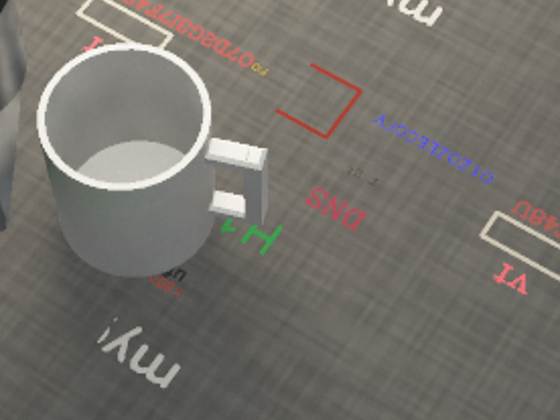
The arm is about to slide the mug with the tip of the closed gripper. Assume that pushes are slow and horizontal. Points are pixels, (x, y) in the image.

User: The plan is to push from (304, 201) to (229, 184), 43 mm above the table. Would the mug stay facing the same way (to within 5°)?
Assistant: Yes
